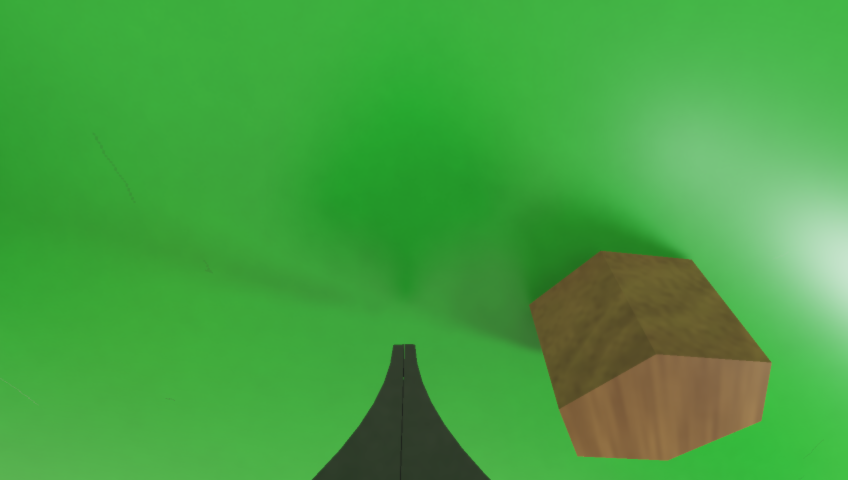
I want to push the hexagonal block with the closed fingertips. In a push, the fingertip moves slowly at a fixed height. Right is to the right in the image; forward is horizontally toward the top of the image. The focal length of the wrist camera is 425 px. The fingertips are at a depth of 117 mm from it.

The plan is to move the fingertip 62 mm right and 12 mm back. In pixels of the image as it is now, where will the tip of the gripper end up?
(616, 372)

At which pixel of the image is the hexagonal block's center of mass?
(634, 357)

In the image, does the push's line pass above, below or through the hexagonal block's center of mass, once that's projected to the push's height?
Below it

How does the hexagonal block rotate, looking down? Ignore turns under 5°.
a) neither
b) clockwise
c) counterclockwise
c
